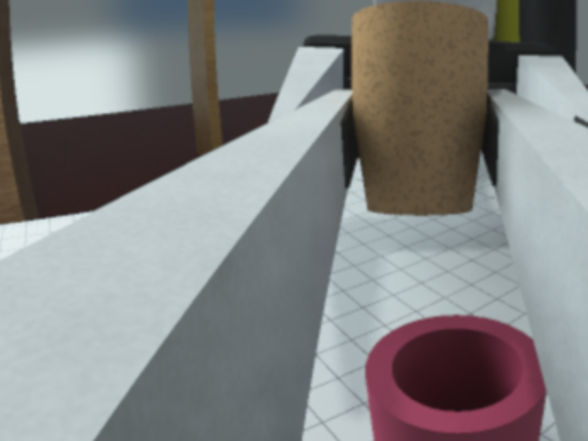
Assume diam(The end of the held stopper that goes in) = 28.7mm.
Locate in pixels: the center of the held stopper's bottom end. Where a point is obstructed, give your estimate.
(419, 210)
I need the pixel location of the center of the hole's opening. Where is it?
(457, 366)
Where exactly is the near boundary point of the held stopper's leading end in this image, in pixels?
(417, 215)
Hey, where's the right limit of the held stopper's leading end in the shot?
(472, 210)
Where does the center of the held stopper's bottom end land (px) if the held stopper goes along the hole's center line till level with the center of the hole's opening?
(423, 340)
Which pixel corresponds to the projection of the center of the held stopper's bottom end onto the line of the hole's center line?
(458, 231)
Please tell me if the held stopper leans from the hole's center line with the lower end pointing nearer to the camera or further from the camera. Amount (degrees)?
20° nearer
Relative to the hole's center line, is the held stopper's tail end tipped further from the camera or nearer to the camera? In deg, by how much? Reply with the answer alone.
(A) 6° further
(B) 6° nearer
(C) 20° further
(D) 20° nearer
C
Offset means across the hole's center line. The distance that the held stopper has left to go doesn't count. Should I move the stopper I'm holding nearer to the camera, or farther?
I should move it nearer.
